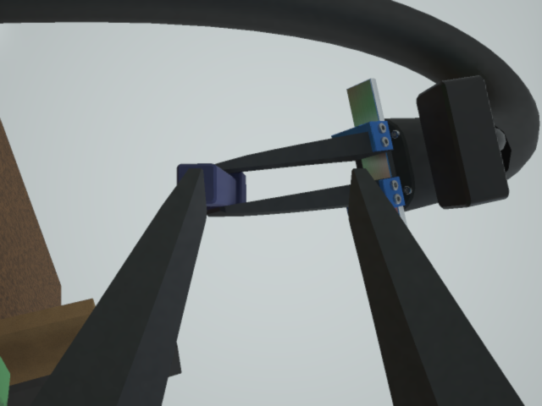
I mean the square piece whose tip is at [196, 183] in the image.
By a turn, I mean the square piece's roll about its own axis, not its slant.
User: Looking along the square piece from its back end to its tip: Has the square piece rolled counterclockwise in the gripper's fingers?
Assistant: Yes
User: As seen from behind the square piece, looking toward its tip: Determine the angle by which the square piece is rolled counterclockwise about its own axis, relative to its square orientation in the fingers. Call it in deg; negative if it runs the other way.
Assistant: 11
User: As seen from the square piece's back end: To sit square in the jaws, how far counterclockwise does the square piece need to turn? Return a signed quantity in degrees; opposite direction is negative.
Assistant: -11
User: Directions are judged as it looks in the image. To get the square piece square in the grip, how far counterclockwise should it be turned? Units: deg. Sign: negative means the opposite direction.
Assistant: 11
